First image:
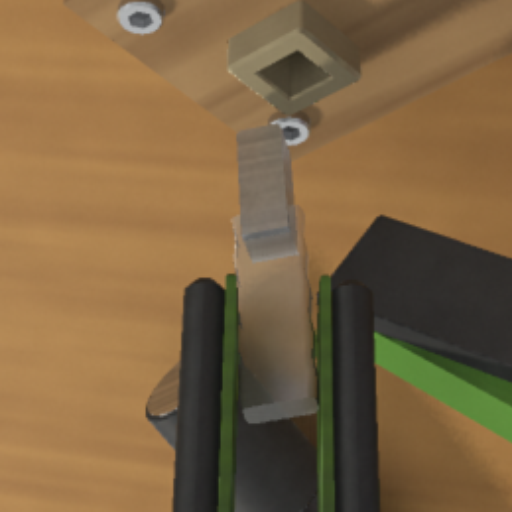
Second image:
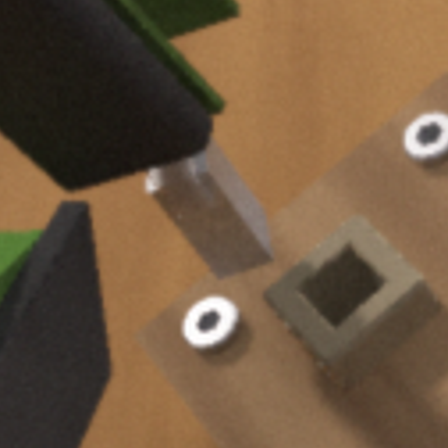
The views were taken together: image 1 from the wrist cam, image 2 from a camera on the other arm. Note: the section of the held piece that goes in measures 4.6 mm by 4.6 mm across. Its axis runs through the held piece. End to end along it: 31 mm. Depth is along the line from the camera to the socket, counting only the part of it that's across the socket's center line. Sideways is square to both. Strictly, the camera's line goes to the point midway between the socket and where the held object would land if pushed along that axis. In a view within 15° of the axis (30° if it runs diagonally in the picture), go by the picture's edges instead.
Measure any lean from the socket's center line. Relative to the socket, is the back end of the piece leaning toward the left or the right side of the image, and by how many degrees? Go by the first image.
Toward the right side, 4 degrees

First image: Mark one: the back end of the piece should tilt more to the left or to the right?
left

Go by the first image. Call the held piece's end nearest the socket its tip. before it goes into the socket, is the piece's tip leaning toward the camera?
no

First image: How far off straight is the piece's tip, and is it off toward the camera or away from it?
3°, away from the camera

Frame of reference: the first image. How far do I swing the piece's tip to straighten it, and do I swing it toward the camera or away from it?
3°, toward the camera

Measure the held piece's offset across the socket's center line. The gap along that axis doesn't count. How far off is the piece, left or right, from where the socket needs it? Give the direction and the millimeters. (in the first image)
3.1 mm left

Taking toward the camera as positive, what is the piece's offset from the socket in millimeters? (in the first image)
-7.3 mm

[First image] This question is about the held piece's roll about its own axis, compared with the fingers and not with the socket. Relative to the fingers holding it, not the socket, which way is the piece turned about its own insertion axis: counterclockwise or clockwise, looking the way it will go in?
Counterclockwise

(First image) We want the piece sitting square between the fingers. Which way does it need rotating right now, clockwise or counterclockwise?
It needs rotating clockwise, by 14°.

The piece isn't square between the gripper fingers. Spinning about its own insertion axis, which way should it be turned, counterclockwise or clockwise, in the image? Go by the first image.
clockwise

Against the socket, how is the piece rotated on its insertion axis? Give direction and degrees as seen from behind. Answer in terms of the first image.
Clockwise 26°

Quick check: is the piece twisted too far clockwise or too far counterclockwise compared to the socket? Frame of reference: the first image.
clockwise
